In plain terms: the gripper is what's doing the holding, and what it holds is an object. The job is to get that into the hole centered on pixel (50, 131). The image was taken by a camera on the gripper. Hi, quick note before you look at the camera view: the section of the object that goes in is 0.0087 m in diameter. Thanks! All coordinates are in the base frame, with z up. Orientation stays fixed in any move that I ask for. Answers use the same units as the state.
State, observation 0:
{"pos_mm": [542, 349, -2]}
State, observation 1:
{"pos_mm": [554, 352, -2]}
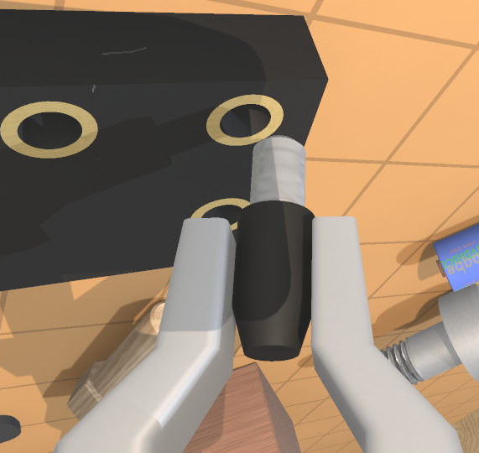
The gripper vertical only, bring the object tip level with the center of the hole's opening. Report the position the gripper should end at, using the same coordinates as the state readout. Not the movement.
[554, 352, -11]

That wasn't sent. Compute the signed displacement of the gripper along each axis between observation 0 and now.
[12, 3, 0]

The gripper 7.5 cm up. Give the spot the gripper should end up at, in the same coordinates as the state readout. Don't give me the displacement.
[554, 352, 73]
